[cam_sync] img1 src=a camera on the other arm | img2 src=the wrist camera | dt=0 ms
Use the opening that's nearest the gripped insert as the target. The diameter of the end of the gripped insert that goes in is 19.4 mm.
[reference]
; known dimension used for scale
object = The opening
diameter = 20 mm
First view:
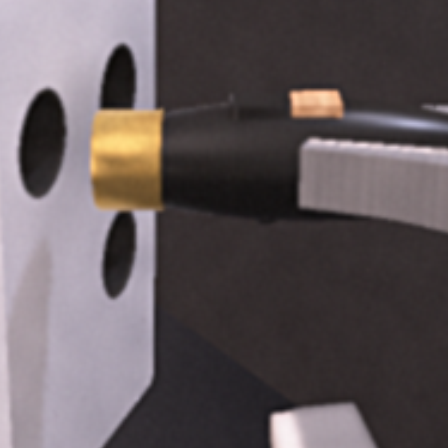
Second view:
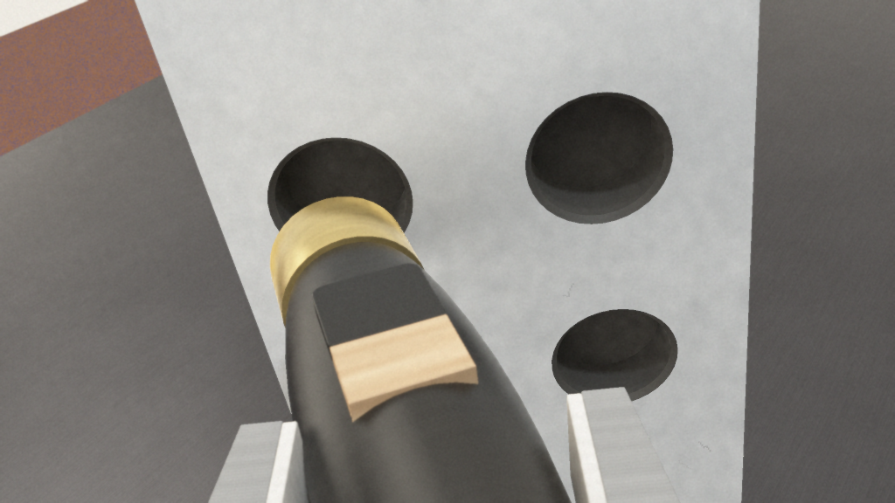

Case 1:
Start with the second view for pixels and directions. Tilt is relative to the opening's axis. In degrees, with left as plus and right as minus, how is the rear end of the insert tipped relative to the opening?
-15°
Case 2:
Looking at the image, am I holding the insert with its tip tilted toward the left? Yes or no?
Yes
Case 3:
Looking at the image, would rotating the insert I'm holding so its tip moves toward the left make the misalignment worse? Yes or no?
Yes
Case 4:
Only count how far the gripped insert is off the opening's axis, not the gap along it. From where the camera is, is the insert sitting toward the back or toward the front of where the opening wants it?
back
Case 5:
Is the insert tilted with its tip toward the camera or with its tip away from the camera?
It's tilted 7° with its tip away from the camera.
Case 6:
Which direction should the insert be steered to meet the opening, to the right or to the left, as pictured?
It should be steered to the left.
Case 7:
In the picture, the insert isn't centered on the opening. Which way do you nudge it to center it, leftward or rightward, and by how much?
Leftward, 0.8 mm
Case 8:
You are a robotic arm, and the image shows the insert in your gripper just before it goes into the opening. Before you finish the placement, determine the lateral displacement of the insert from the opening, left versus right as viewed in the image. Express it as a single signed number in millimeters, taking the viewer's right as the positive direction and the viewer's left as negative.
+0.8 mm
